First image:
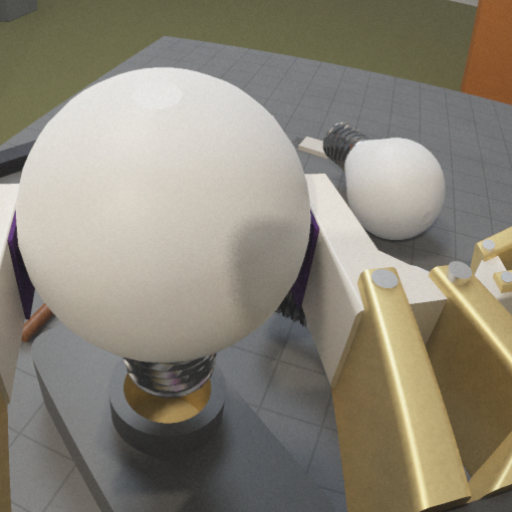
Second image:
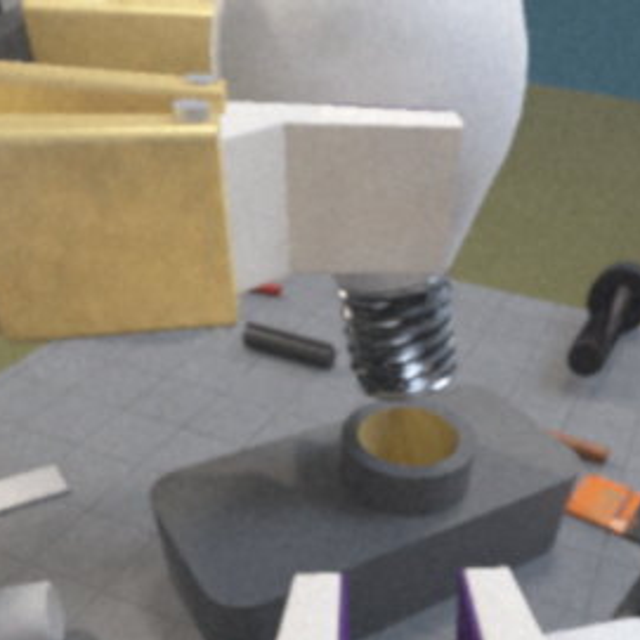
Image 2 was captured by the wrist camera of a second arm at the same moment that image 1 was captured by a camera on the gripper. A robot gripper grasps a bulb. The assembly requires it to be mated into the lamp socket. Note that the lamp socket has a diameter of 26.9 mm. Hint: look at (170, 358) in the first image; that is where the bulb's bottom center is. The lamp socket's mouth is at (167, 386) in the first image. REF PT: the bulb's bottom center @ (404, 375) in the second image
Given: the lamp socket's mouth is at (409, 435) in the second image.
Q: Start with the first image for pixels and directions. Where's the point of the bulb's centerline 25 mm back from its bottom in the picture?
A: (167, 310)
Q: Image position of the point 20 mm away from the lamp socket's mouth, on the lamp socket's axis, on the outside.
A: (168, 345)
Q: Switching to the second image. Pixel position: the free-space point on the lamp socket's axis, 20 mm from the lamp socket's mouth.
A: (416, 365)
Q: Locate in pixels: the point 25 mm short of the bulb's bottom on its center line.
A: (392, 271)
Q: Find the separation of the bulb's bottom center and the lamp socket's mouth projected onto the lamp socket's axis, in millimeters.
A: 18 mm
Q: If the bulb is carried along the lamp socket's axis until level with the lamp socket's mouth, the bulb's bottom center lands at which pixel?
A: (398, 435)
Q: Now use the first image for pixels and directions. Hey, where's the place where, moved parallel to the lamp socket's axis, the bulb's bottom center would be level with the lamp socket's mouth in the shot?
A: (169, 393)
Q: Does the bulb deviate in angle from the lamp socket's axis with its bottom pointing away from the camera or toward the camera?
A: away
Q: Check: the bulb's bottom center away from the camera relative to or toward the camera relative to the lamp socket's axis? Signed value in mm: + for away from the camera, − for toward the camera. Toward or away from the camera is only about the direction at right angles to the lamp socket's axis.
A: -3
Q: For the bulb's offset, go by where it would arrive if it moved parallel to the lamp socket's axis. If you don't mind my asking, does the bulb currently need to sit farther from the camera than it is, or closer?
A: farther
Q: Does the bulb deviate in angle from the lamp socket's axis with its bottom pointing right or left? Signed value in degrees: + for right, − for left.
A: 2
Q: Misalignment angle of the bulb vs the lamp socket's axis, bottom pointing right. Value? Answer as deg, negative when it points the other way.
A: 2
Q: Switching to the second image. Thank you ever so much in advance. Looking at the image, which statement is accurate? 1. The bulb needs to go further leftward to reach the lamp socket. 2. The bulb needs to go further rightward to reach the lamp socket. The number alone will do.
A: 2
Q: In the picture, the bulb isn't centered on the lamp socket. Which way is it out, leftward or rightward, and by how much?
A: Leftward, 3 mm
